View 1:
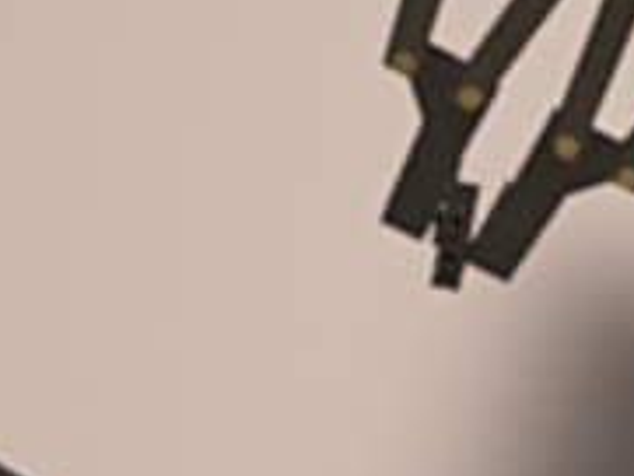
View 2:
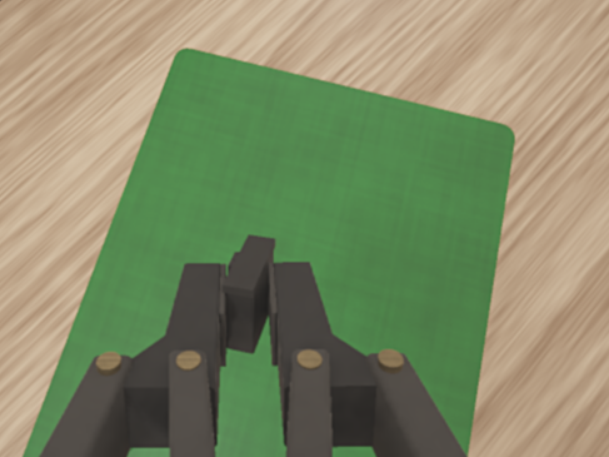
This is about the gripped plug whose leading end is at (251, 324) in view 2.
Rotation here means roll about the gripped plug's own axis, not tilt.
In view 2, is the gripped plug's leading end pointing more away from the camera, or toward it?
away
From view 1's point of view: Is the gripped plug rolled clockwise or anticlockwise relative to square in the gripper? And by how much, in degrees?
anticlockwise, 17°
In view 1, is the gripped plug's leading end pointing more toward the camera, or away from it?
toward
